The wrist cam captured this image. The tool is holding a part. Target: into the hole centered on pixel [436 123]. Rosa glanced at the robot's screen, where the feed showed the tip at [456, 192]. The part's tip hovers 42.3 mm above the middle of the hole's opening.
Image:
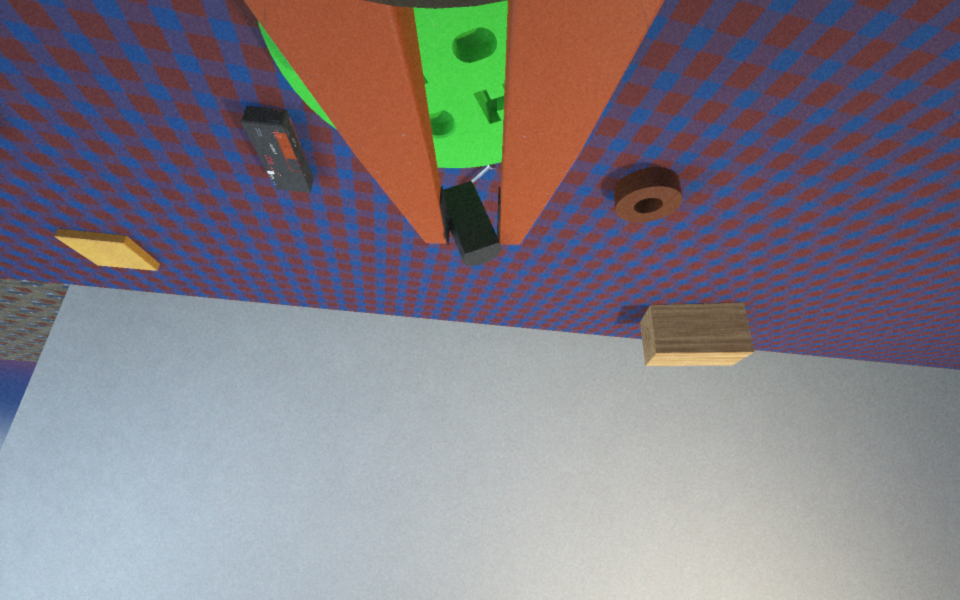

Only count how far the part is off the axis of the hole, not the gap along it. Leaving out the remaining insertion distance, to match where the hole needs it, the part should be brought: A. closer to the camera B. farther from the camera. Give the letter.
B
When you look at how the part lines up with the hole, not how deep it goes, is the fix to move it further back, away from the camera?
Yes
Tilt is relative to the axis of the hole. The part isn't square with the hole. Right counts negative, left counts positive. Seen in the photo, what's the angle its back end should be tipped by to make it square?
21°
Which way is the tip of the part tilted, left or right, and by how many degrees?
Left, 21 degrees
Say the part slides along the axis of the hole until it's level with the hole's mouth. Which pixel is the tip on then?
[461, 110]
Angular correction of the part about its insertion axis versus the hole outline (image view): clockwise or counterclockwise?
counterclockwise
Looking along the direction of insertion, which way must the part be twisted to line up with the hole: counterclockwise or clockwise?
counterclockwise
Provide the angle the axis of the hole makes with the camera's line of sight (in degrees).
46°
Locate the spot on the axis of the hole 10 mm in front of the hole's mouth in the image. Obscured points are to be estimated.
[434, 141]
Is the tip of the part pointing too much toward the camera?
No
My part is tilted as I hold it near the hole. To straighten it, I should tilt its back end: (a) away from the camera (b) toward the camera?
a
